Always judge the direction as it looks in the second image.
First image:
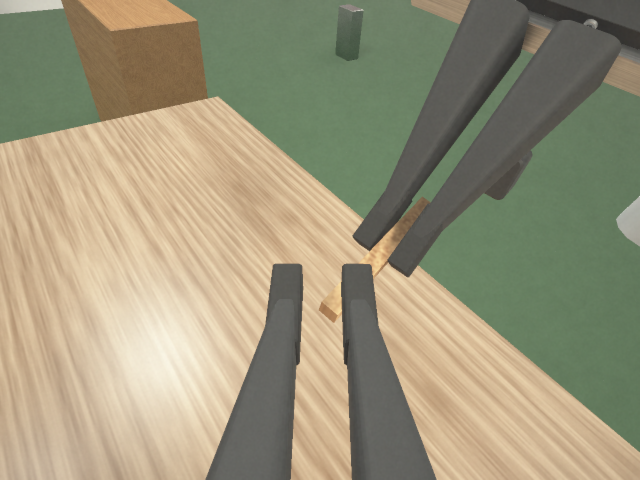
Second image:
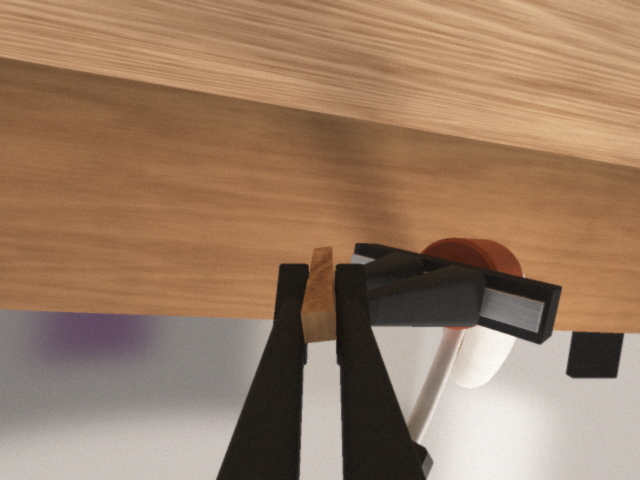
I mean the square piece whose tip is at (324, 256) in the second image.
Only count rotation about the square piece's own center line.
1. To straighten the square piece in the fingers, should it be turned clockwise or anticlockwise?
clockwise

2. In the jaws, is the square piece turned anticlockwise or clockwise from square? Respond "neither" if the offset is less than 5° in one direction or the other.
anticlockwise
